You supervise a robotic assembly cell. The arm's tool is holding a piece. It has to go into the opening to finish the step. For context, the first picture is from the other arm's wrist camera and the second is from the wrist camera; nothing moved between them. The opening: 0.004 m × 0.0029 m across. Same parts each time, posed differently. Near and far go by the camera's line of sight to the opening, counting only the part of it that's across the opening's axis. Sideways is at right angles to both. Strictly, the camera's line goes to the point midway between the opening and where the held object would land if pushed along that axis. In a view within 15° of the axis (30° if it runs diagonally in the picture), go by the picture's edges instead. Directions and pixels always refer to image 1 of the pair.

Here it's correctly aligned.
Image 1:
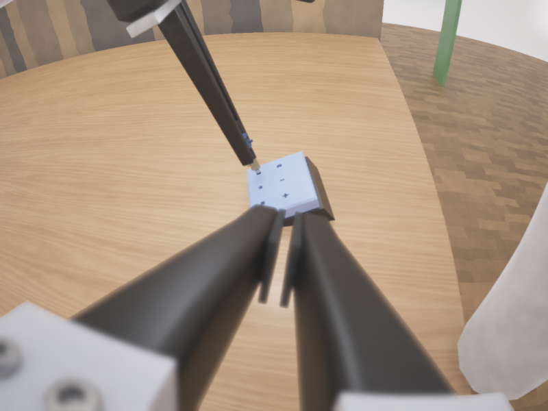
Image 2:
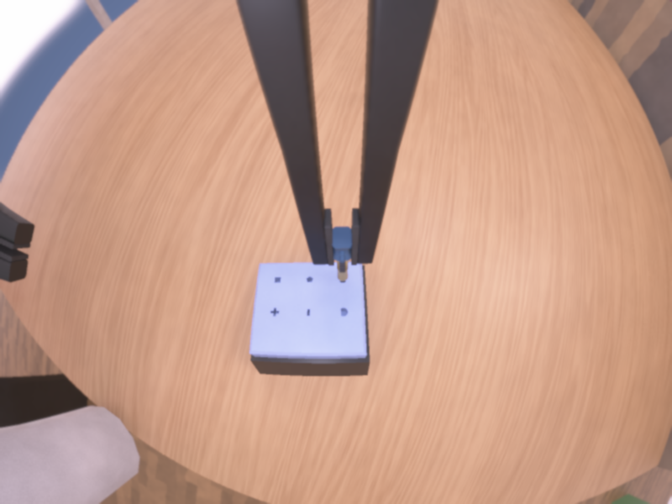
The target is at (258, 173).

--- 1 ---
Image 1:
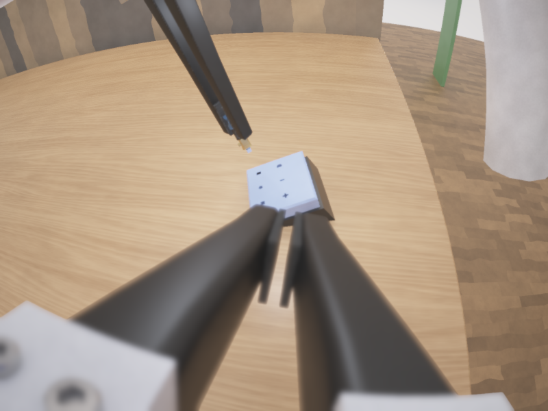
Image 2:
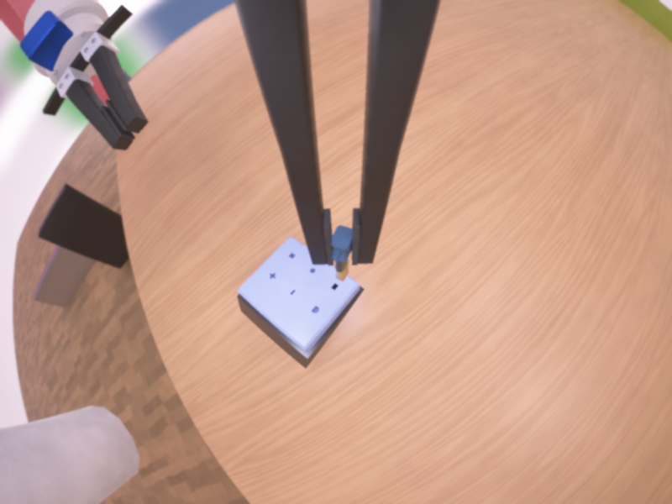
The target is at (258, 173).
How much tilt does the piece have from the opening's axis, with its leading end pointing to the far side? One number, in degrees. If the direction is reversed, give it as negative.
0

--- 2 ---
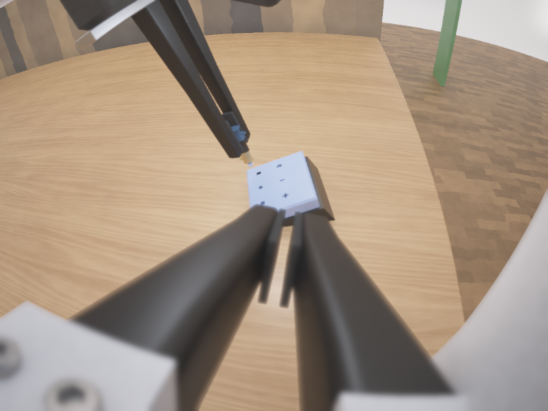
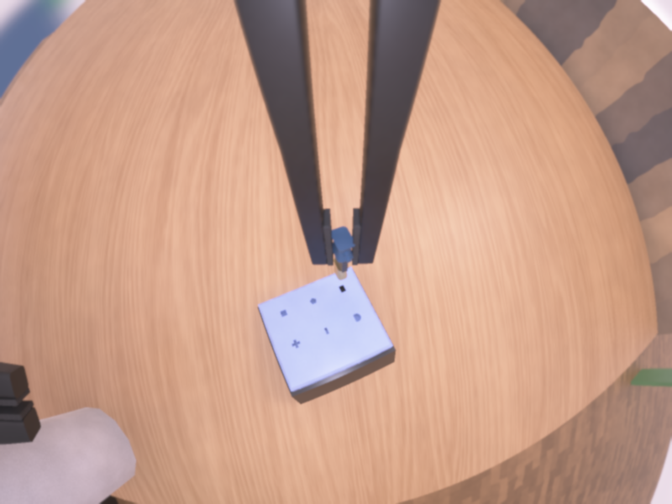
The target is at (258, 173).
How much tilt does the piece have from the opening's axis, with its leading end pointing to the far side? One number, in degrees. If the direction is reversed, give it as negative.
-1

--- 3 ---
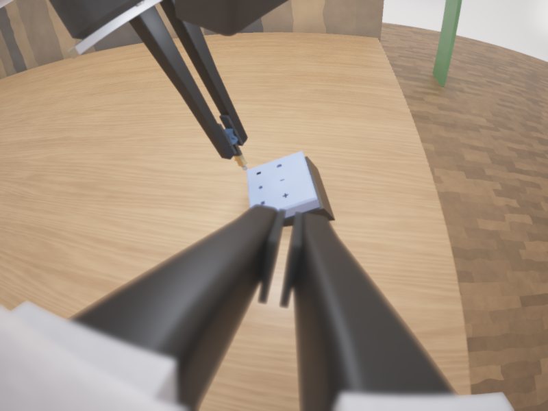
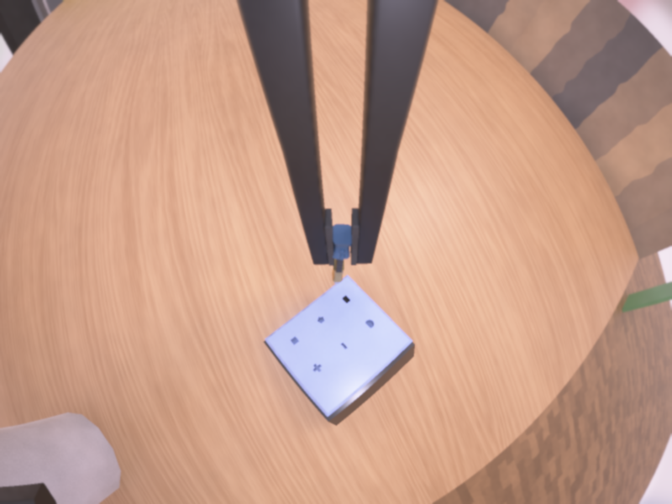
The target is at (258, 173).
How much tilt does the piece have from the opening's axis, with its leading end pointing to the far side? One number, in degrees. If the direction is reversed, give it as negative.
-7

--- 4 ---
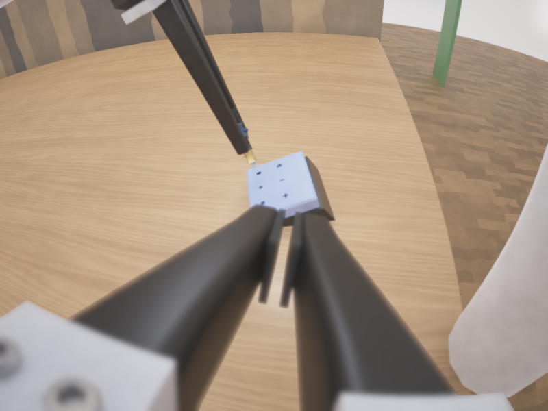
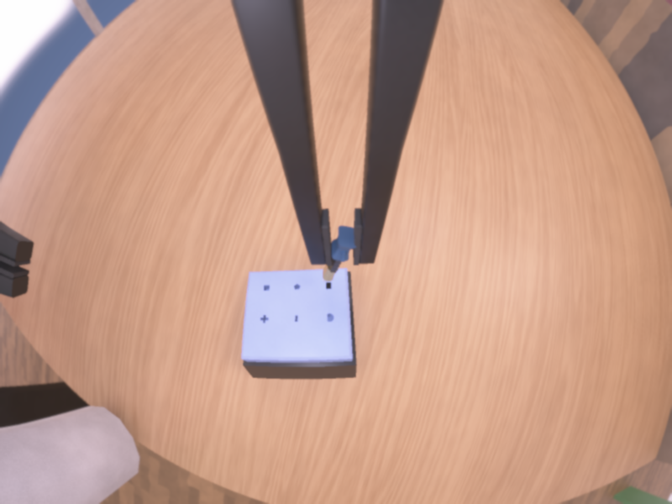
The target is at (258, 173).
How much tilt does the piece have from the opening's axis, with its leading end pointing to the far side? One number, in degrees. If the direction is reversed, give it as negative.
-17
